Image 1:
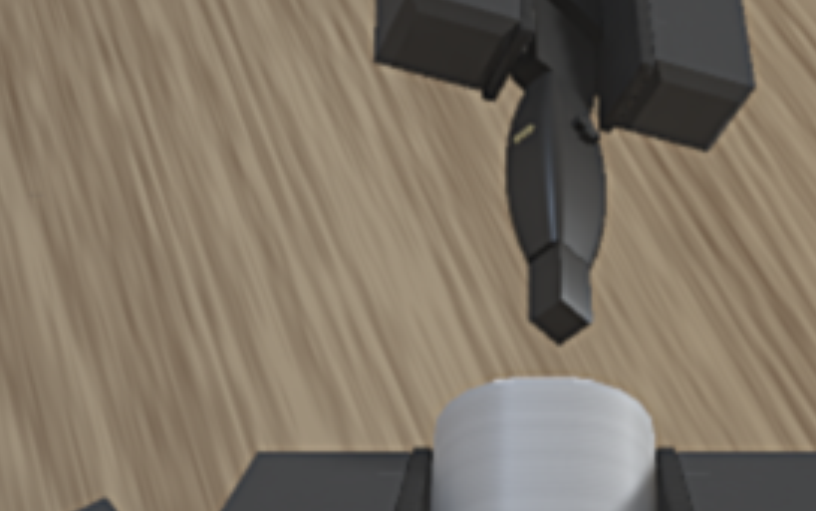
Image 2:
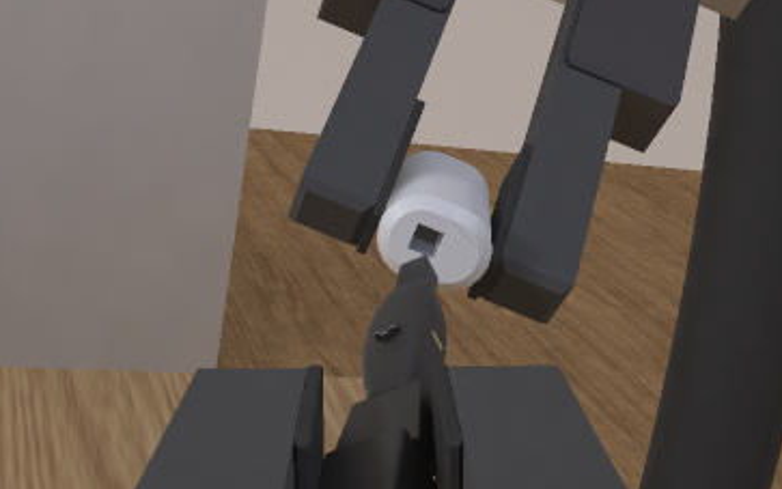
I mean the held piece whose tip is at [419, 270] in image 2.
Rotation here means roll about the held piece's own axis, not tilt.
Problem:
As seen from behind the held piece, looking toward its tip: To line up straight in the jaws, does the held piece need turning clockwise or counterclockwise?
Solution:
Clockwise

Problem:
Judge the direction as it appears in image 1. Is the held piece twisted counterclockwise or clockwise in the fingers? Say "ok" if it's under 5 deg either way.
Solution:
Clockwise
